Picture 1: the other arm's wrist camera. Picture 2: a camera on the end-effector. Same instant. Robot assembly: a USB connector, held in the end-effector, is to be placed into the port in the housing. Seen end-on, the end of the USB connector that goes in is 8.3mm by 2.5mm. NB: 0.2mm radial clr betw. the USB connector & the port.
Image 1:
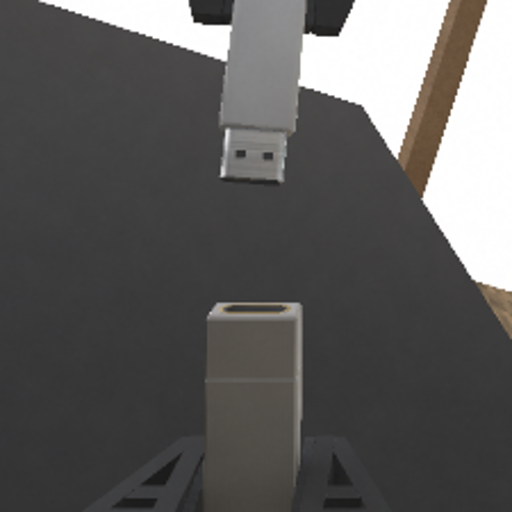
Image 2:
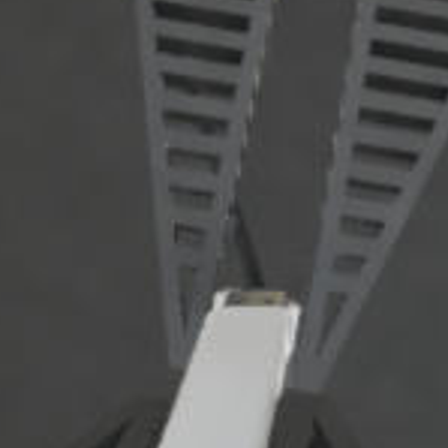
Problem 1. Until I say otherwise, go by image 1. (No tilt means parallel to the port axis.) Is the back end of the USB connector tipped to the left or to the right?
right

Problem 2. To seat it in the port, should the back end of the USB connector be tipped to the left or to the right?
left

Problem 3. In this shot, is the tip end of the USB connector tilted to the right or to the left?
It's tilted to the left.

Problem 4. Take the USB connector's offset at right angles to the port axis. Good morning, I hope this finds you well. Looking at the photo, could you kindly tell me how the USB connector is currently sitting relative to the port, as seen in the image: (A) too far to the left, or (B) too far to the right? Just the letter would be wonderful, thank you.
A

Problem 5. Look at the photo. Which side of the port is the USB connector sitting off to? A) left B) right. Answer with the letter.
A

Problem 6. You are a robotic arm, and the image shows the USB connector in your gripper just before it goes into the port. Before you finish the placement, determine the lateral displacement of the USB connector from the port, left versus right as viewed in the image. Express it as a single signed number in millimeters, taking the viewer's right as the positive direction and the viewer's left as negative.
-1 mm

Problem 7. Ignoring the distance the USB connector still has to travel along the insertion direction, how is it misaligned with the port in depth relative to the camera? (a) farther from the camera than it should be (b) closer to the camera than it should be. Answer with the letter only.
b

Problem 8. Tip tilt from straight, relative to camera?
23° toward the camera.

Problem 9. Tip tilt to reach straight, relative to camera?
23° away from the camera.

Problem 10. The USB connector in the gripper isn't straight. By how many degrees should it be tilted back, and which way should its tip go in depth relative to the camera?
23°, tip away from the camera
